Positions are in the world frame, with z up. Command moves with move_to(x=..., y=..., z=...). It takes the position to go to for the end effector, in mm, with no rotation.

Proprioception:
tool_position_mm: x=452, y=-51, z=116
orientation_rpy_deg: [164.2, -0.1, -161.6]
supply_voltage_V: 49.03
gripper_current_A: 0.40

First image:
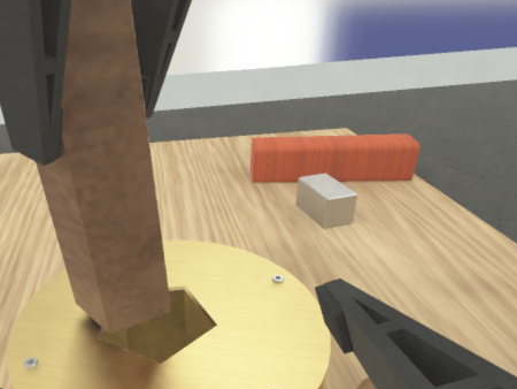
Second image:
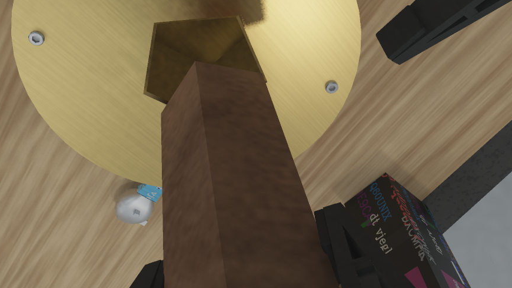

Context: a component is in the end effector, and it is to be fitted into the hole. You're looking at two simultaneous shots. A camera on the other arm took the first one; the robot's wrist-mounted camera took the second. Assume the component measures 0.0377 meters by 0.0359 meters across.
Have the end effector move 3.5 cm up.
move_to(x=452, y=-51, z=151)

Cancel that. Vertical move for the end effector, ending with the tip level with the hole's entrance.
move_to(x=452, y=-51, z=112)
